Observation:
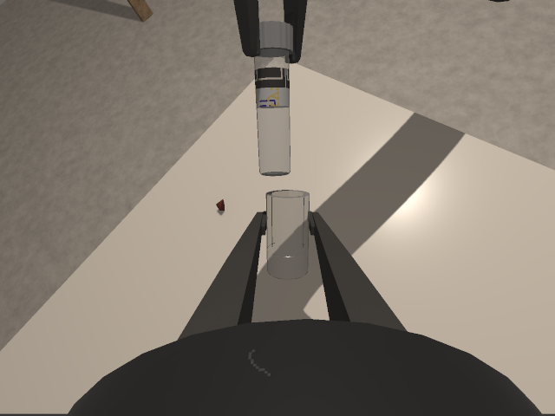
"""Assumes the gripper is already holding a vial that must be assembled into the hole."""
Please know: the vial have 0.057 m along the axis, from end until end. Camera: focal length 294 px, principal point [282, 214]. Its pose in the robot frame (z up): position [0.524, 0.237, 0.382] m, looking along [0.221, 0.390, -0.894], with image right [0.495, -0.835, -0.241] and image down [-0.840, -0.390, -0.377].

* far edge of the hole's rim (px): [287, 190]
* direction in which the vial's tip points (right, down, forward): [0.02, 0.96, 0.29]

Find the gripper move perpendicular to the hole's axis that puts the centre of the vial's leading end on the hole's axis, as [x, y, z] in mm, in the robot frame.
[2.8, -4.9, -1.2]
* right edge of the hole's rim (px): [304, 193]
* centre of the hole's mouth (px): [287, 193]
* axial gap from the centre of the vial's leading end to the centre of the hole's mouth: 8.9 mm
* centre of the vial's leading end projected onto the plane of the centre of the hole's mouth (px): [275, 193]
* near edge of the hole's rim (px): [288, 196]

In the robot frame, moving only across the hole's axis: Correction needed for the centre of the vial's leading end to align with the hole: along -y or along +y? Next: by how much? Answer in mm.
-y, 4.9 mm

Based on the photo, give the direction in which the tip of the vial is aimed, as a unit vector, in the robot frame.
[-0.73, -0.28, -0.63]
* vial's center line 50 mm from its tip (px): [271, 47]

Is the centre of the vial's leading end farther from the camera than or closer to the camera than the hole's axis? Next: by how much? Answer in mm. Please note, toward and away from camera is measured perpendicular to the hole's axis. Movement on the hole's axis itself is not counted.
Hard to tell from this view: probably between 7.0 mm closer and 3.0 mm farther. I'd look again from closer, or from another side.

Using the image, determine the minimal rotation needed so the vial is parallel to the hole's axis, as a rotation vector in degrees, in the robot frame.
[-1, 3, 0]

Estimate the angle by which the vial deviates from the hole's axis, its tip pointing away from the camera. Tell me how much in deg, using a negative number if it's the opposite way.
3
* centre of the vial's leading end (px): [275, 173]
